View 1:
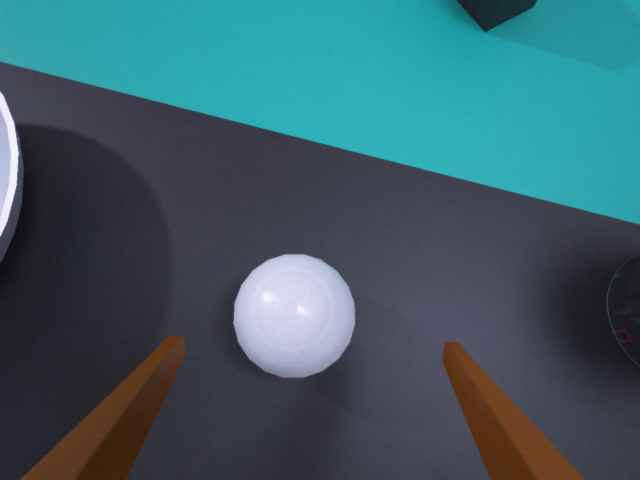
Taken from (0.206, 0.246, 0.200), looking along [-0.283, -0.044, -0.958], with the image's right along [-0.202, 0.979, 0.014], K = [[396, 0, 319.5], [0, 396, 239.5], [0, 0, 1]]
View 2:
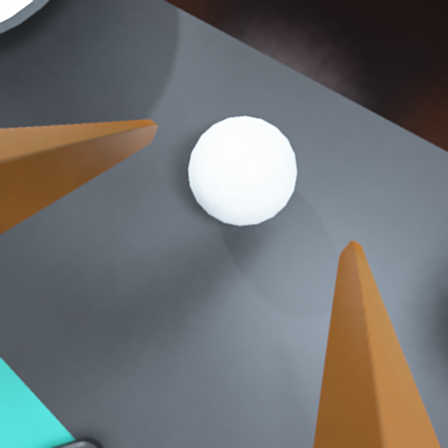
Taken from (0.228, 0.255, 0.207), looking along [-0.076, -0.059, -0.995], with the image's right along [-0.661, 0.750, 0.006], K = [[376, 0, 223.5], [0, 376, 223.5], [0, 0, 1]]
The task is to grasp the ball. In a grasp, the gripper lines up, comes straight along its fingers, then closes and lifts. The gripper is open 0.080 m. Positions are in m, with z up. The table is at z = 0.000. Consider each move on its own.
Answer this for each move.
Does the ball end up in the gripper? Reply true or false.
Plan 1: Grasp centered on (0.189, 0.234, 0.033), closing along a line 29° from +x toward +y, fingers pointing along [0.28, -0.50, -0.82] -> true
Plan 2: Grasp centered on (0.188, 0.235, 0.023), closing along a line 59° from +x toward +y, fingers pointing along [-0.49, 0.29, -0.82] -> true
